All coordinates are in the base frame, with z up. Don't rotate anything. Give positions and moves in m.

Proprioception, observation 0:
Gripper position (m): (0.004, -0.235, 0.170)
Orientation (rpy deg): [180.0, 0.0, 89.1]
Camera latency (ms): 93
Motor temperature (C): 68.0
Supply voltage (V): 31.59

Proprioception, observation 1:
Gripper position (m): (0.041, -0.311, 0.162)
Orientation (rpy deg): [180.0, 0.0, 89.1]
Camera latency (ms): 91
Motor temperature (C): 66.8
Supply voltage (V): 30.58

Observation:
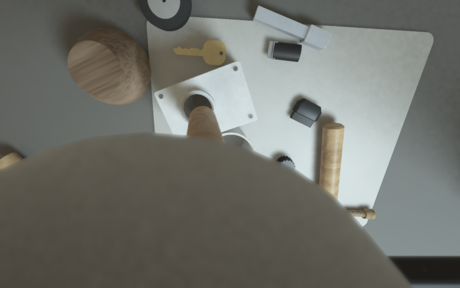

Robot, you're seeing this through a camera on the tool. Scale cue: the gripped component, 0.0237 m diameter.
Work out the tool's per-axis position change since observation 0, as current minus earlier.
(0.037, -0.076, -0.008)
